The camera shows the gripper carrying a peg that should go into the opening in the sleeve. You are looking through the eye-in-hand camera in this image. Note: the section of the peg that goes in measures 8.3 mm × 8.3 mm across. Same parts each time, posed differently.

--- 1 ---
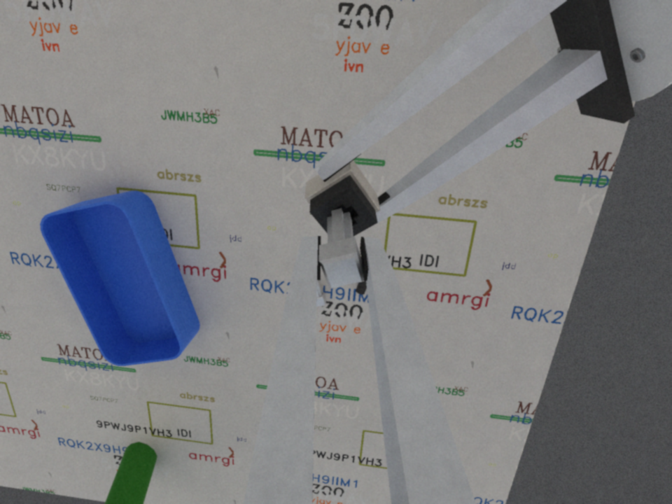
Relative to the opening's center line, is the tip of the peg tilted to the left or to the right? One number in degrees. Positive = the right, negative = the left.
0
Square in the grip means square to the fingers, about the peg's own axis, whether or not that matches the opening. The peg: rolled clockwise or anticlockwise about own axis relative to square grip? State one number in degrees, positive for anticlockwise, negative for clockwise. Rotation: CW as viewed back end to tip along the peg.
+18
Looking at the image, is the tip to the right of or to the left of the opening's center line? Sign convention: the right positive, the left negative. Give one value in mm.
-2
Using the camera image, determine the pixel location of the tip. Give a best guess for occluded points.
(339, 218)
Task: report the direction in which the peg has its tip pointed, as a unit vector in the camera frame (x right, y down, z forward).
[-0.03, -0.60, 0.80]

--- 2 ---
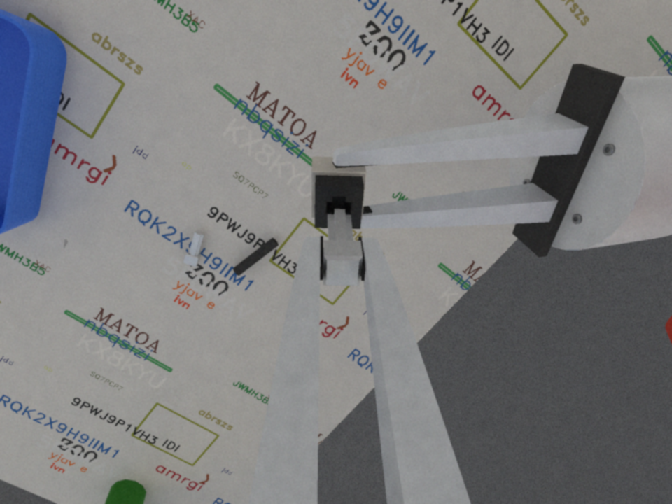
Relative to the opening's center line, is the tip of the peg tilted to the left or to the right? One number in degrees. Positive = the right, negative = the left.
0
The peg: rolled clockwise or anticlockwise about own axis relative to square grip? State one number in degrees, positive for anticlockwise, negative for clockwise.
0
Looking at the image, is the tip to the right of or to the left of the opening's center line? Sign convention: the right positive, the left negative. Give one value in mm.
0
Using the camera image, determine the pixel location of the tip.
(339, 218)
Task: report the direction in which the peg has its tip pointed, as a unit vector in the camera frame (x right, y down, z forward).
[-0.03, -0.60, 0.80]

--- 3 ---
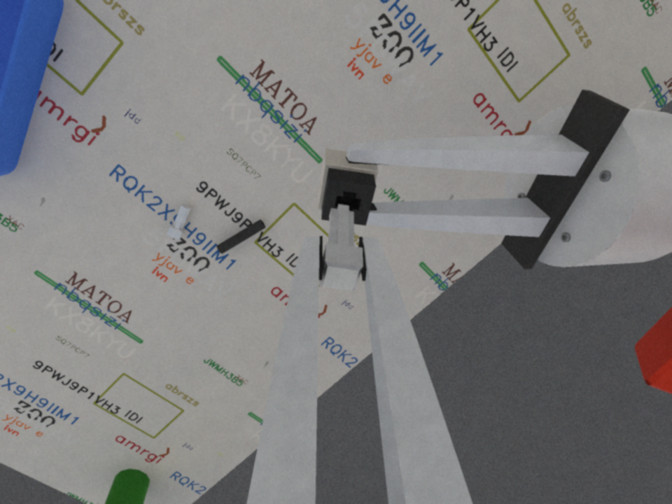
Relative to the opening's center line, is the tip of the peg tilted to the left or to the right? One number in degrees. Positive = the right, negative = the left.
+2
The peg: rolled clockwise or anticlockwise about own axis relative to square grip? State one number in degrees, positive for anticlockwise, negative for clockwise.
-8
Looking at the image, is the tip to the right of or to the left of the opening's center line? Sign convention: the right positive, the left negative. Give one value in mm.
-3
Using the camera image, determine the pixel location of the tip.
(341, 213)
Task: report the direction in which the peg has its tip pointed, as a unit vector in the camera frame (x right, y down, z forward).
[0.02, -0.71, 0.70]

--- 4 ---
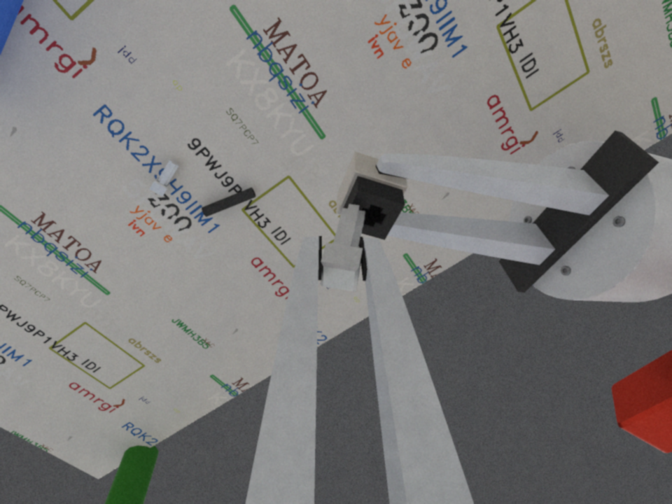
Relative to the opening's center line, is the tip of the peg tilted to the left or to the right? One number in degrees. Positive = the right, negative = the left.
+9
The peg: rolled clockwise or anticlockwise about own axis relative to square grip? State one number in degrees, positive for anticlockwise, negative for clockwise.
0
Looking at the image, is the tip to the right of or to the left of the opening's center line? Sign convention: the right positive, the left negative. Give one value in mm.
-7
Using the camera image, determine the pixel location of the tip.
(353, 213)
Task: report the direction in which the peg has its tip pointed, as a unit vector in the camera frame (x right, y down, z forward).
[0.17, -0.72, 0.68]

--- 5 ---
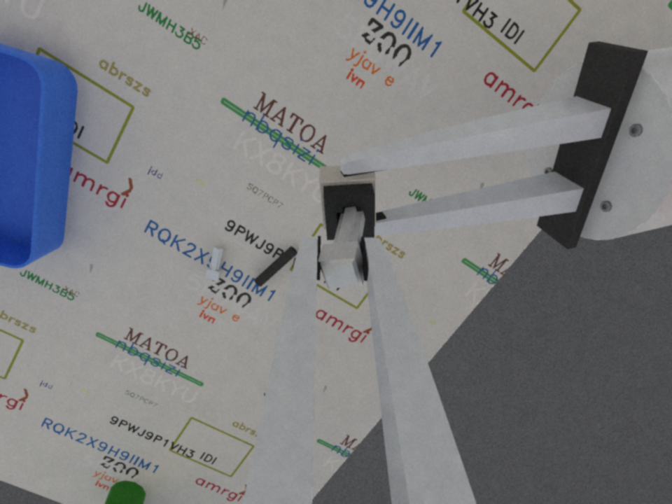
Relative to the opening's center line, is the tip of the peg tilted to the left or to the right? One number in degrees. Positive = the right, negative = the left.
+11
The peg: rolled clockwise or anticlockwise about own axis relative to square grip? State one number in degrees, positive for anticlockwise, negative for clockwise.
+17
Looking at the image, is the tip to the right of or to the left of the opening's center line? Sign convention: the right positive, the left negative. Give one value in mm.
+1
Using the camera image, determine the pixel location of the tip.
(352, 216)
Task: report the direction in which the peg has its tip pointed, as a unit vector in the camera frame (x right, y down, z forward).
[0.15, -0.65, 0.74]

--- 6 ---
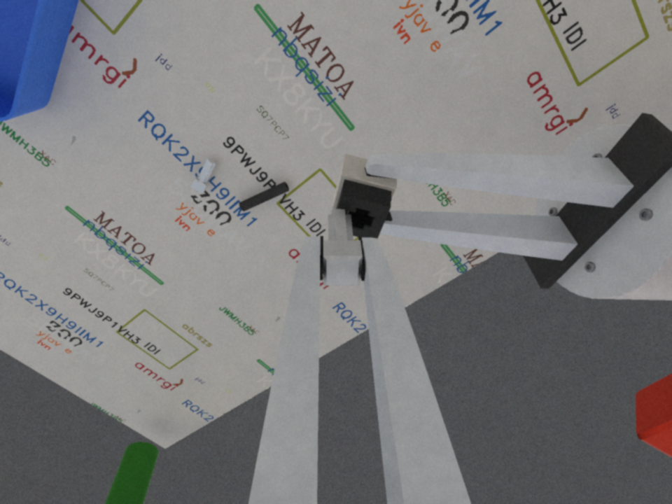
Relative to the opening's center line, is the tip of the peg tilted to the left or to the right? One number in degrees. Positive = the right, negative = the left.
-7
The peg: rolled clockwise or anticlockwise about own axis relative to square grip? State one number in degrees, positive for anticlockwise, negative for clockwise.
+1
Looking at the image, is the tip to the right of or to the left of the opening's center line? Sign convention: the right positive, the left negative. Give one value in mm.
-8
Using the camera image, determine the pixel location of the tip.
(339, 218)
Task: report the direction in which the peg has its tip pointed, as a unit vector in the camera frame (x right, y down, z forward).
[-0.03, -0.60, 0.80]

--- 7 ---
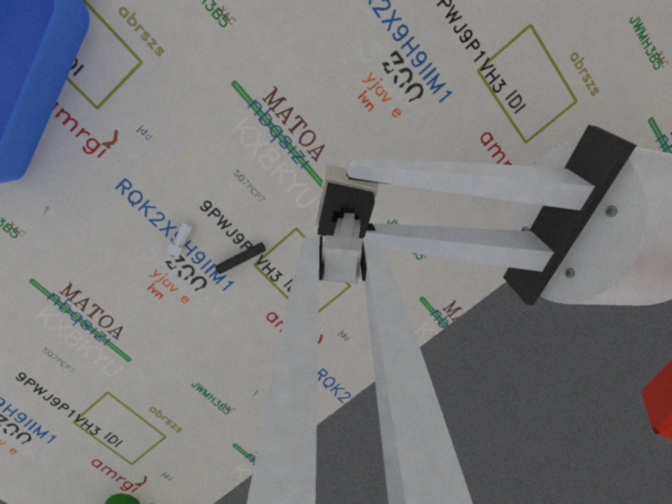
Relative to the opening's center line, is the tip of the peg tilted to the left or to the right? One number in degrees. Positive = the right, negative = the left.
+4
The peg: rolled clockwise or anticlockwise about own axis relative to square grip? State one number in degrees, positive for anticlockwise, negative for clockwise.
0
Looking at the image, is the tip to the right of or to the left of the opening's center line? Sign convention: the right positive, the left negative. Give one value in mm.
+1
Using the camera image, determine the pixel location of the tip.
(348, 223)
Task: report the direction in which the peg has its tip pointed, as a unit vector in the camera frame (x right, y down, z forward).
[0.11, -0.49, 0.86]

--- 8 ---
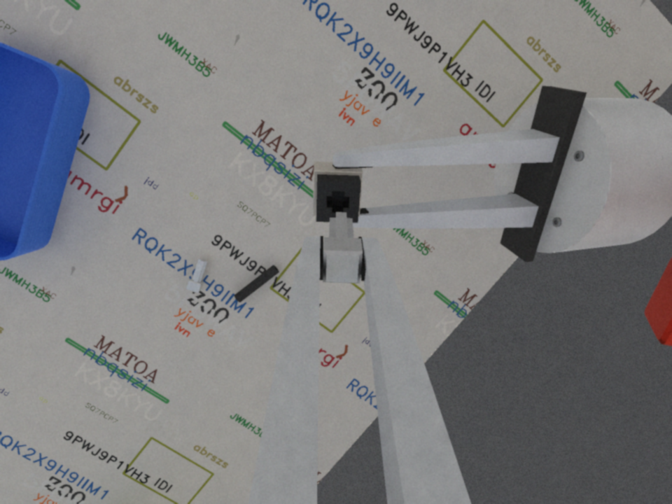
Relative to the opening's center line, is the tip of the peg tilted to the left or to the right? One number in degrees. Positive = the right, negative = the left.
+2
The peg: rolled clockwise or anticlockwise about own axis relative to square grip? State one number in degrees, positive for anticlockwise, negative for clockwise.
0
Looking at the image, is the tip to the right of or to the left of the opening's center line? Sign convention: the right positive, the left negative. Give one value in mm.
0
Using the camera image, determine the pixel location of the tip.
(340, 222)
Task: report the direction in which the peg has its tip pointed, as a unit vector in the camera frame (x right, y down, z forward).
[-0.01, -0.52, 0.86]
